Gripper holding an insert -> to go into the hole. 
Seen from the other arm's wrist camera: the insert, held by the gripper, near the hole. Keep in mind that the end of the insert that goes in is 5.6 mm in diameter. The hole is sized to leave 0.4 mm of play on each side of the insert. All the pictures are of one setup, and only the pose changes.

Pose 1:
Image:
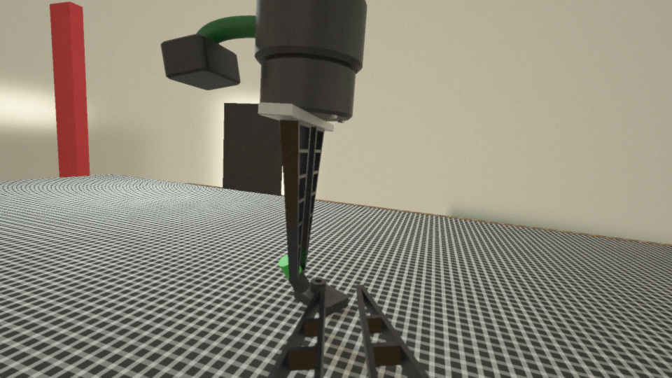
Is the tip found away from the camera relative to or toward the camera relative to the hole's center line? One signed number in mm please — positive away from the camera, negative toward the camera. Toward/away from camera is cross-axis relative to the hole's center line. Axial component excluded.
-25.4
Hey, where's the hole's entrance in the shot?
[318, 280]

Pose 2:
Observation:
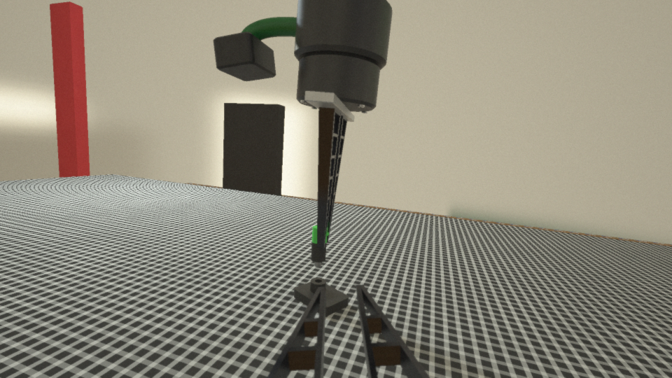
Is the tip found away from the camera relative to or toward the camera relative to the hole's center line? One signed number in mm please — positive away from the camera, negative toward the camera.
-0.3
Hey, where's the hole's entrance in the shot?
[318, 280]

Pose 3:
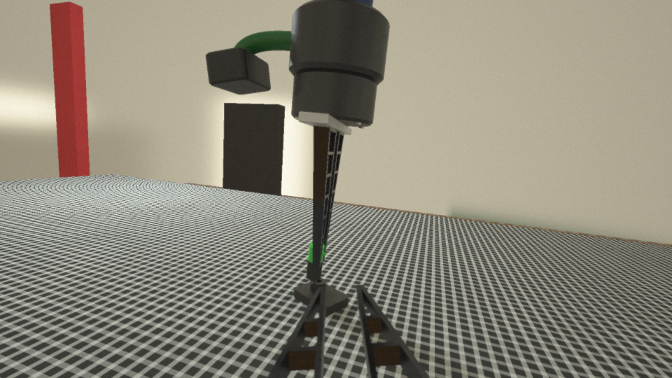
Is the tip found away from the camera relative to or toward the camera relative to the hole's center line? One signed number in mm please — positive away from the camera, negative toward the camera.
-4.9
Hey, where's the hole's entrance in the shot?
[318, 280]

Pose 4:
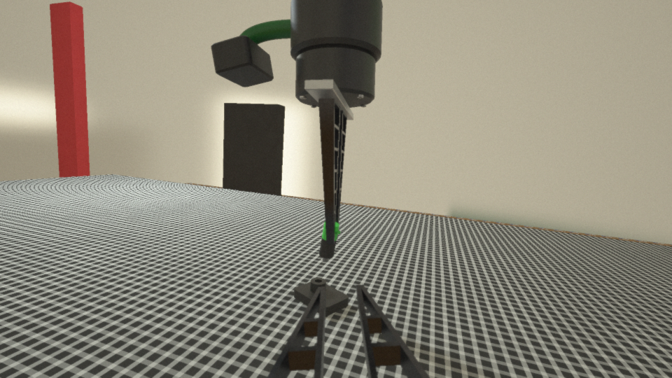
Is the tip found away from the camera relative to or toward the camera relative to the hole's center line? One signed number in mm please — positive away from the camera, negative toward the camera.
-0.6
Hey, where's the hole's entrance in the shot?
[318, 280]

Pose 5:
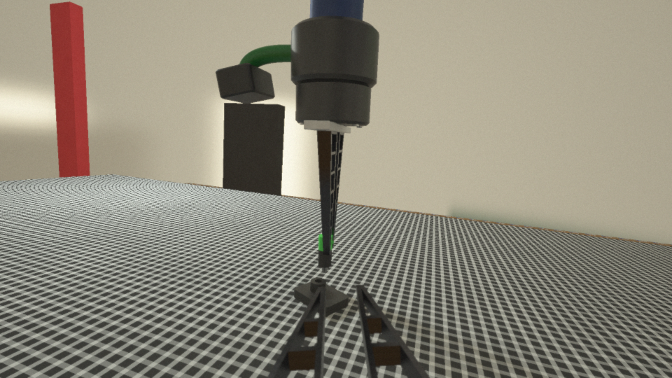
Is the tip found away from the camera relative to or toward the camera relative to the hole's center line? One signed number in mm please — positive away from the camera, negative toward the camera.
22.0
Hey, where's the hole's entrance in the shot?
[318, 280]

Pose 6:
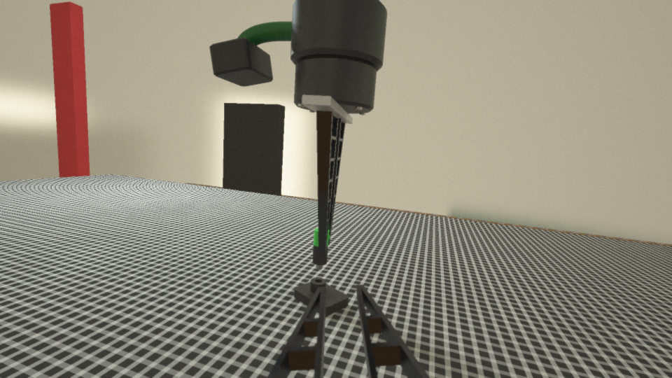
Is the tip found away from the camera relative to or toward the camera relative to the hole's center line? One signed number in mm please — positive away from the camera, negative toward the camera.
0.0
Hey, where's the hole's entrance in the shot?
[318, 280]

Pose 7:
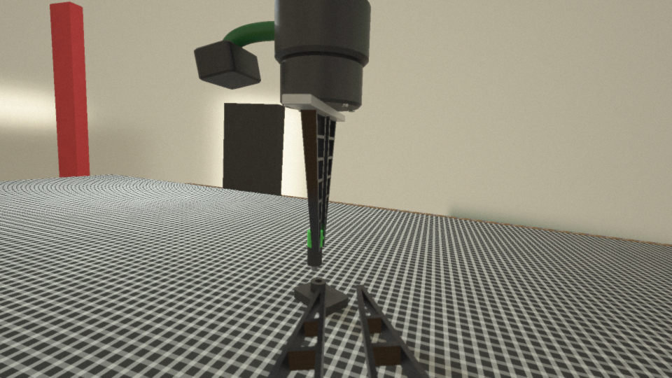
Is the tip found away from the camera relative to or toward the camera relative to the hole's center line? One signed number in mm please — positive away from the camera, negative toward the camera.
-3.5
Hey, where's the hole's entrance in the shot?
[318, 280]

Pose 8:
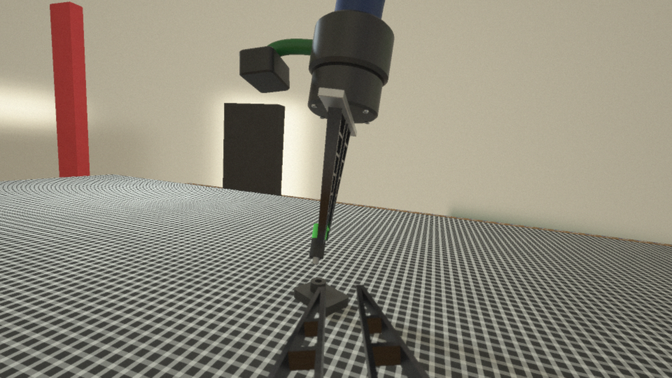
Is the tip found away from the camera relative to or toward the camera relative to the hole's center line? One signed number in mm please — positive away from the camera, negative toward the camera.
-2.7
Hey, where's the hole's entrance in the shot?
[318, 280]
